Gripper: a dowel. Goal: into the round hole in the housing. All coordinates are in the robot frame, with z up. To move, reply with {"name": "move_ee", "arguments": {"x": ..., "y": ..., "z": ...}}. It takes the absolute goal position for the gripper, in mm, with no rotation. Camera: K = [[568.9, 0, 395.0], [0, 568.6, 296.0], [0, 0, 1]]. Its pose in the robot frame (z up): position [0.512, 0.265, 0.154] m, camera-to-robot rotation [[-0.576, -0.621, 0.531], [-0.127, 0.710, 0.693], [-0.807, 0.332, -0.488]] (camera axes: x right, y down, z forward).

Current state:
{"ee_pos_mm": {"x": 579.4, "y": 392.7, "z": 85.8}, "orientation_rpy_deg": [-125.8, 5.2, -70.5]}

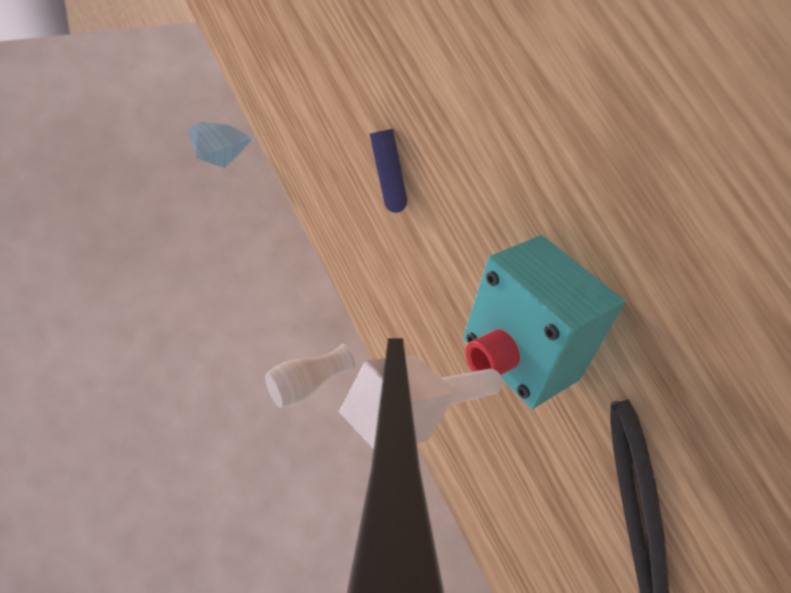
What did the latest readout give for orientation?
[-125.8, 5.2, -70.5]

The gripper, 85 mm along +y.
{"name": "move_ee", "arguments": {"x": 579.4, "y": 477.7, "z": 85.8}}

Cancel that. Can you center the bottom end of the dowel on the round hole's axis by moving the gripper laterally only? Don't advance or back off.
{"name": "move_ee", "arguments": {"x": 588.2, "y": 392.9, "z": 85.8}}
